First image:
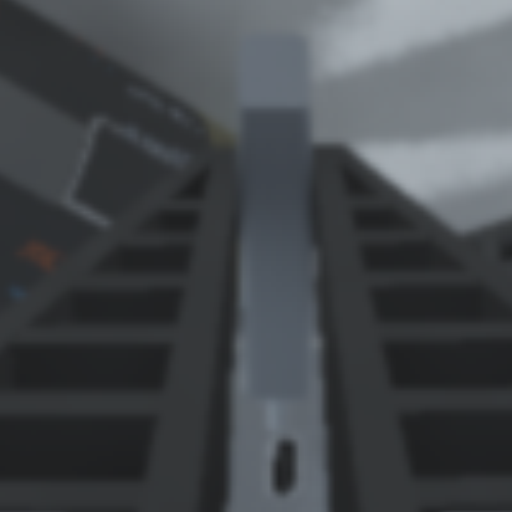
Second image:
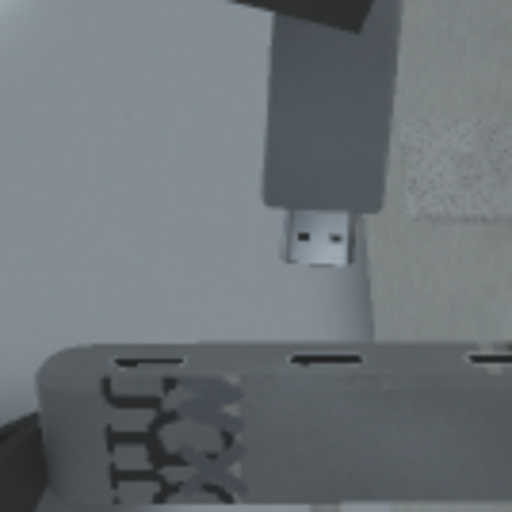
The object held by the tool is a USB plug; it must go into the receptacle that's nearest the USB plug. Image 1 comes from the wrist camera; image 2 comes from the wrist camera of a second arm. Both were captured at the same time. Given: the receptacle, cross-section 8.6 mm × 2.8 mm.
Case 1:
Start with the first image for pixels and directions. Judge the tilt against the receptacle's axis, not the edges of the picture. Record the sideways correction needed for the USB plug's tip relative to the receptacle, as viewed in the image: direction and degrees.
Right, 3°
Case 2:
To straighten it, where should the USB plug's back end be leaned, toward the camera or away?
It should be leaned toward the camera.
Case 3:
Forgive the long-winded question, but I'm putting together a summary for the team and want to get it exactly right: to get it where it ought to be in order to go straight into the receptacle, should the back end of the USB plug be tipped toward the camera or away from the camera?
Toward
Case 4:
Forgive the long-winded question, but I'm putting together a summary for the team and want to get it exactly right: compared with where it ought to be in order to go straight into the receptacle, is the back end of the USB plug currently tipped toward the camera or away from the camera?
Away
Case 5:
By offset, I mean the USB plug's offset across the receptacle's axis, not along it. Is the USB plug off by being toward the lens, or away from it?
Toward the lens, 1.0 mm.
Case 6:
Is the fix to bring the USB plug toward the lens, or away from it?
Away from the lens, 1.0 mm.
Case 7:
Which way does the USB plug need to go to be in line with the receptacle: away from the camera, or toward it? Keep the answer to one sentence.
It needs to go away from the camera.
